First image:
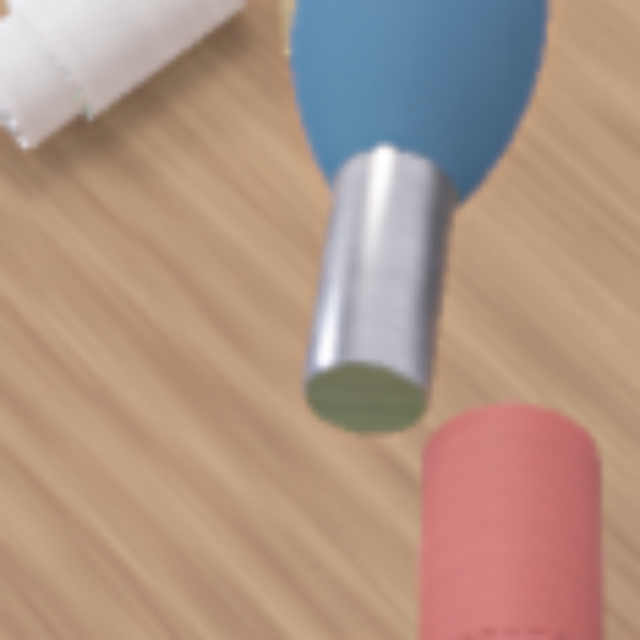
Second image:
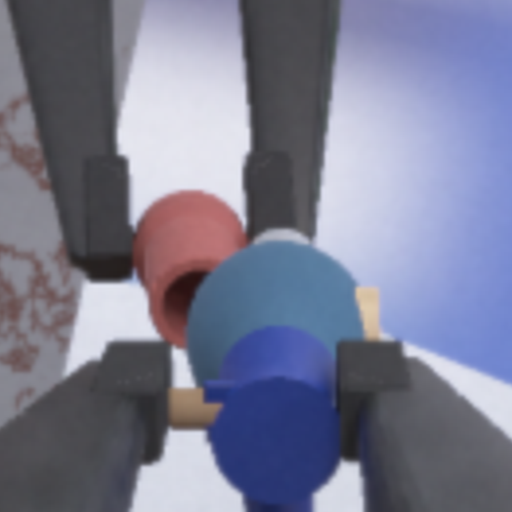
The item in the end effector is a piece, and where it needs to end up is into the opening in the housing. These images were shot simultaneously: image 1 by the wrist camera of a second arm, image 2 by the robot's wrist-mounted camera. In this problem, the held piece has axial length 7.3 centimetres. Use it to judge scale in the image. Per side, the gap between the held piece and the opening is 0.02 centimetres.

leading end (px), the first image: (365, 399)
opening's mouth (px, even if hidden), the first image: (510, 457)
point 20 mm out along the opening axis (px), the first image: (509, 254)
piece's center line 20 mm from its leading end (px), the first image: (396, 182)
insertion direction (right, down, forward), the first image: [0.01, 0.80, -0.60]
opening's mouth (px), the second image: (199, 305)
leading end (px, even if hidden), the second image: (281, 264)
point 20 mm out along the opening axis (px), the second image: (209, 358)
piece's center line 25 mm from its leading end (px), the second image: (280, 311)
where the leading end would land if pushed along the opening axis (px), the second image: (280, 261)
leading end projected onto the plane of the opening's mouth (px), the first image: (364, 411)
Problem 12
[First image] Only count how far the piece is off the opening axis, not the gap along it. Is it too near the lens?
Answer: Yes
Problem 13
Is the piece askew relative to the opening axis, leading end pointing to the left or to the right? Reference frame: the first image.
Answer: left
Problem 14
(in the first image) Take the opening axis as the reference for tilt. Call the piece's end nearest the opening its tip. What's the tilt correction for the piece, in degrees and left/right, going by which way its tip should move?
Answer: 5° right
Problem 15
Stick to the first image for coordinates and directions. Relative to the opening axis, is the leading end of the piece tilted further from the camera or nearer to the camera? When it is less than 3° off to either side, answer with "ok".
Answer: further
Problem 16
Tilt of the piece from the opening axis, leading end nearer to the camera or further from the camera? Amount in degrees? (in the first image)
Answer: further, 5°
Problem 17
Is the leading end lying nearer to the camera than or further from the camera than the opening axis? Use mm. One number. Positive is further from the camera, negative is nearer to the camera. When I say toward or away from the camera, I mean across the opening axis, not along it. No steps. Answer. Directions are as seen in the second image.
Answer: -3
